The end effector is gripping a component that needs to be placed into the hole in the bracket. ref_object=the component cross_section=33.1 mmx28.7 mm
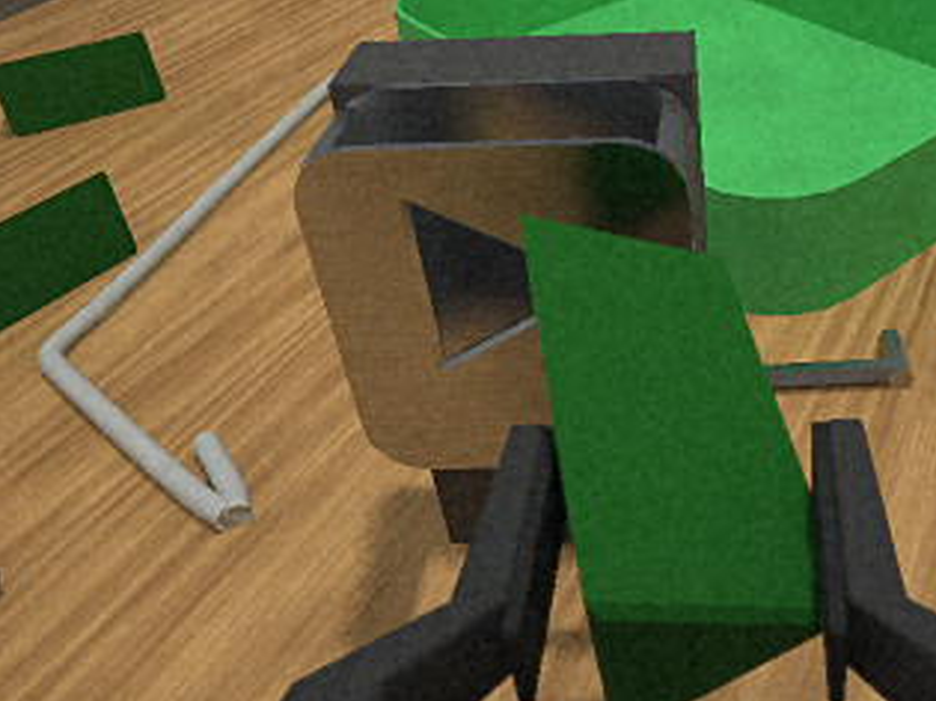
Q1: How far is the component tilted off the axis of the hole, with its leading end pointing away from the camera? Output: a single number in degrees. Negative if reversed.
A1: -4
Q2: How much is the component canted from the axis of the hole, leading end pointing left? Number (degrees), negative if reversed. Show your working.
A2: Leading end at (598,277)
50 mm back along its center line: (670,585)
If it were straight, that would be at (545,557)
The difference has a component of 132.9 px right
At about 8.94 px/mm, that's 132.9 / 8.94 = 14.9 mm
Its back end leans asin(14.9 / 50) = 17° that way, so its leading end points left
So: 17
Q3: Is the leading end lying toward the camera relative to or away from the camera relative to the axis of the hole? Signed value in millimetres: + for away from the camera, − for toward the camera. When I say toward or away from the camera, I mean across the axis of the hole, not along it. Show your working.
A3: Leading end at (598,277), hole at (483,288)
Gap along the axis ≈ 14.1 mm
Pushed straight in, it lands at (607,224)
Its miss has a component of 92.2 px toward the camera
Scale that way ≈ 4.86 px/mm
Offset = 92.2 / 4.86 = 19.0 mm
So: -19.0
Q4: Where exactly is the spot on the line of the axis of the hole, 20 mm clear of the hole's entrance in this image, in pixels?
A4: (455,369)
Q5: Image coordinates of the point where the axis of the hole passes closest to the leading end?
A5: (464,343)
